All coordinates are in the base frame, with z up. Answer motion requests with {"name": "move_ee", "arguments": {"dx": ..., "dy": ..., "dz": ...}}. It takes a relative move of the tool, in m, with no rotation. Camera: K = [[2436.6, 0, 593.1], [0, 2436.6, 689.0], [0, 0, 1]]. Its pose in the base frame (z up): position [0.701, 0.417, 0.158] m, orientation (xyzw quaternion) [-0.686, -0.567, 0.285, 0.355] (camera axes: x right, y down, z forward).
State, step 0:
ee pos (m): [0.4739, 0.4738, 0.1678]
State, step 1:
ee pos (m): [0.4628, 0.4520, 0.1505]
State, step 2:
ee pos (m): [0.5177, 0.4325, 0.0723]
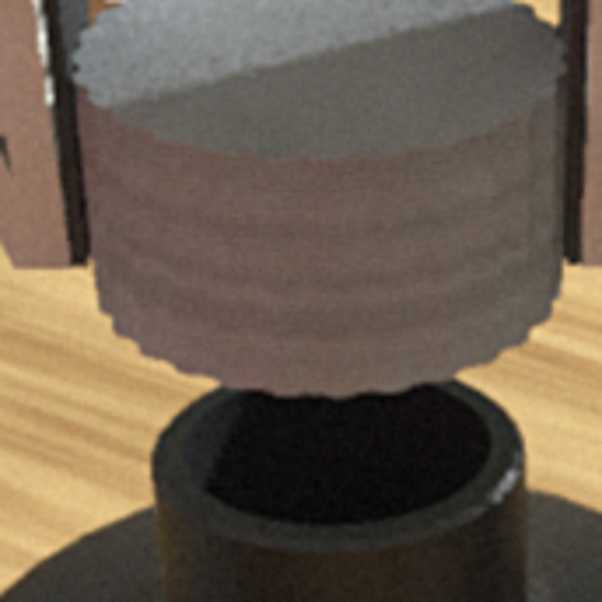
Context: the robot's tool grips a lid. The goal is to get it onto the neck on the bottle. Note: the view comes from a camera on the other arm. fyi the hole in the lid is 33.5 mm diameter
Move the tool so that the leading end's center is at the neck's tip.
{"name": "move_ee", "arguments": {"dx": 0.0000, "dy": -0.0002, "dz": -0.0157}}
